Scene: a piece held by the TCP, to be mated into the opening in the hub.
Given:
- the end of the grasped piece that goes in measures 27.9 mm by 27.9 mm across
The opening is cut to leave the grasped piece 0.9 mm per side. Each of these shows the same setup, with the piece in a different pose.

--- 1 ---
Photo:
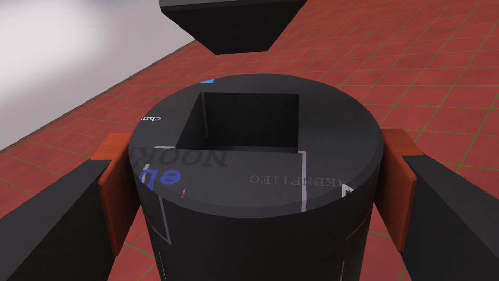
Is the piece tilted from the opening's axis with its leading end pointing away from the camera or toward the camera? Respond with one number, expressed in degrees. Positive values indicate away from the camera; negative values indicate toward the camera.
-5

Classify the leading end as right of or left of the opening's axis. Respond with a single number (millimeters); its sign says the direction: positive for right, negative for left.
0.9

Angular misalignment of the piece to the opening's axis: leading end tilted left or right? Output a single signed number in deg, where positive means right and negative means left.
3

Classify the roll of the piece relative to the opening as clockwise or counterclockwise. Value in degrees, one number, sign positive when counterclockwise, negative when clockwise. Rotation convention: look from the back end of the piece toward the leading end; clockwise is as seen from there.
5

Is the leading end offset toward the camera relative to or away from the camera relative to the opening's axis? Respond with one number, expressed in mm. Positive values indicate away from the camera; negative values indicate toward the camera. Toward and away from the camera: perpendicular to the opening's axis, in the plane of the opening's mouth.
-2.1

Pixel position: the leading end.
(242, 45)

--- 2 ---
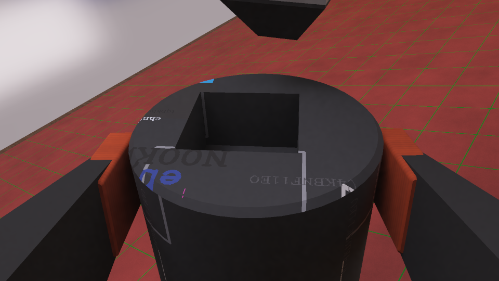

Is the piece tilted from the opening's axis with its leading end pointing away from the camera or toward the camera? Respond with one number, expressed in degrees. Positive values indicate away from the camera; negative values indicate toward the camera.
0

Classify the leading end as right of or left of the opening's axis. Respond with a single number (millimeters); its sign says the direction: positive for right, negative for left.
11.6

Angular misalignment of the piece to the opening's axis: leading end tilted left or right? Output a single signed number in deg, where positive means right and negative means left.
-2

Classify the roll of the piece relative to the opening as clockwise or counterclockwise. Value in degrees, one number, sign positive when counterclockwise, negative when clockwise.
-13

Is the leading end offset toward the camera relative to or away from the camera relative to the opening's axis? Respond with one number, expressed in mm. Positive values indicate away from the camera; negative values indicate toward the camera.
24.8

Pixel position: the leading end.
(282, 31)

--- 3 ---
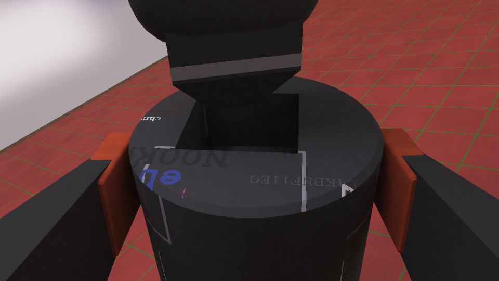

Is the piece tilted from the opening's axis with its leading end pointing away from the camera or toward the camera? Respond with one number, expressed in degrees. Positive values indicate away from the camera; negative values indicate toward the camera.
0

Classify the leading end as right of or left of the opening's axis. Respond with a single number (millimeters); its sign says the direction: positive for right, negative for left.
-2.6

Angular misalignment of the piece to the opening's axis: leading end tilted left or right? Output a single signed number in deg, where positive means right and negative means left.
0

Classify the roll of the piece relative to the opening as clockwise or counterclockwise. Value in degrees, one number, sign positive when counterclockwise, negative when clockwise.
18

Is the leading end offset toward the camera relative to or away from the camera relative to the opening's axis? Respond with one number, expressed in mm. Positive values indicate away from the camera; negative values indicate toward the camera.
0.6

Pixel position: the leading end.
(231, 96)

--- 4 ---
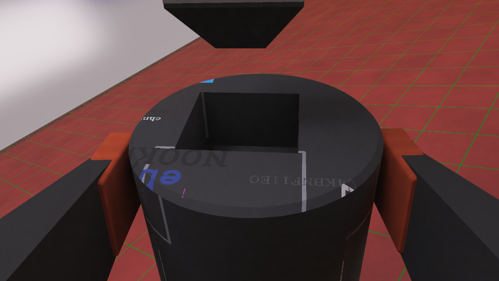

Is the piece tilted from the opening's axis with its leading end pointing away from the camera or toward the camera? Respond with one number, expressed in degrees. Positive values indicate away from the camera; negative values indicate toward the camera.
0

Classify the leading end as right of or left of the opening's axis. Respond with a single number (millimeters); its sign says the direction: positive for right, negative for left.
1.1

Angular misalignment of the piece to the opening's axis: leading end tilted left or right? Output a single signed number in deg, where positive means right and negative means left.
0

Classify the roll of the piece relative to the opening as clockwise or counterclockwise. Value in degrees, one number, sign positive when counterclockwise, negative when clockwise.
1

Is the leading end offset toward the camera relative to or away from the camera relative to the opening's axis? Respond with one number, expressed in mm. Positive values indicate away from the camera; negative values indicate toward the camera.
2.4

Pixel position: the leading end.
(243, 39)

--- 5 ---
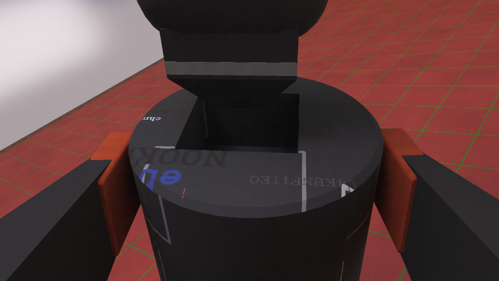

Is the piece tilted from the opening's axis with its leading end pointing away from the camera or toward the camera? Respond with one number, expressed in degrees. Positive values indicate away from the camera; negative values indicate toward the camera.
0

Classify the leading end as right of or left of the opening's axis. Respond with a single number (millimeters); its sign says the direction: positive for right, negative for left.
0.0

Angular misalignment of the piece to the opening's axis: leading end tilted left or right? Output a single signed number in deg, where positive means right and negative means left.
0

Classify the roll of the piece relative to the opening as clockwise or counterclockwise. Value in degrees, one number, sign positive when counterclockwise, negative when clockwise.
0

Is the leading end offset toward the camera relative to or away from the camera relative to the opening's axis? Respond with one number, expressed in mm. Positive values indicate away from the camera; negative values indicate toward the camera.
0.0

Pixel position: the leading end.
(241, 96)

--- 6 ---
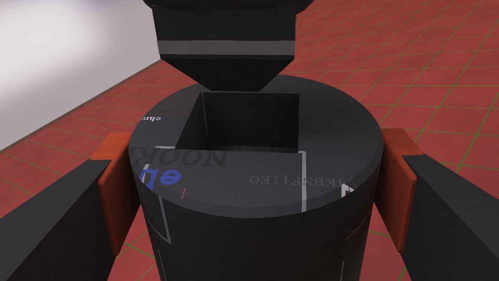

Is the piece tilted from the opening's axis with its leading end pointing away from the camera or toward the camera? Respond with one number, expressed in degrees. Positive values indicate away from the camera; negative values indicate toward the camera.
0

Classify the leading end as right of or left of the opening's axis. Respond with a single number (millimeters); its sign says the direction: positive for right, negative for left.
-0.7

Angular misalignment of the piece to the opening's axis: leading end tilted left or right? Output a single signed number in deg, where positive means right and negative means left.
0

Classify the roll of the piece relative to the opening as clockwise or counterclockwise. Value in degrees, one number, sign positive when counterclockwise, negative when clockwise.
0

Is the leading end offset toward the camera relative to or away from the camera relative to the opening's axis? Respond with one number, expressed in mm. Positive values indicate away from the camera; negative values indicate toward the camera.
-0.3

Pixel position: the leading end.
(238, 80)

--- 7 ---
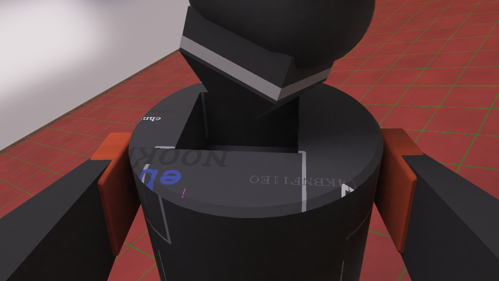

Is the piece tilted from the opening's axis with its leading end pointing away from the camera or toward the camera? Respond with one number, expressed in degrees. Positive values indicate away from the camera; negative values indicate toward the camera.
-2

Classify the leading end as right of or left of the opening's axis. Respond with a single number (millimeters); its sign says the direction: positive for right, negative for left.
0.6

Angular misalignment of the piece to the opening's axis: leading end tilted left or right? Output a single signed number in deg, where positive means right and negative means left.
-18

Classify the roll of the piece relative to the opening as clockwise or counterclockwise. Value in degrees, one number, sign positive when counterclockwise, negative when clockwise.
-28

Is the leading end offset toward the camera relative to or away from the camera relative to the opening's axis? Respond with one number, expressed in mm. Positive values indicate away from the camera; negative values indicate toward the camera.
1.9

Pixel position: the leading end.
(244, 106)

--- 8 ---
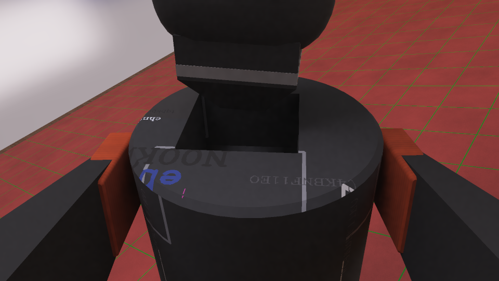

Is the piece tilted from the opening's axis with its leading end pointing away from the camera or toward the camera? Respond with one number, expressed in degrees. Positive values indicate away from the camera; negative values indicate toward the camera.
1

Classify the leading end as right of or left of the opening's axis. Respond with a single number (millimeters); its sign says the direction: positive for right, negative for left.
1.1

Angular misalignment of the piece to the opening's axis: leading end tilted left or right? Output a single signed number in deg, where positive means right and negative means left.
-2

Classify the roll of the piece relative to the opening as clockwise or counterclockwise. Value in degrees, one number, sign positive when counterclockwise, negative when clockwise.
-3

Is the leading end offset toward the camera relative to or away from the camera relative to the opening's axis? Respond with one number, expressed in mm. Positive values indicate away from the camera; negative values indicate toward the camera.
5.9

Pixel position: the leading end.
(246, 99)
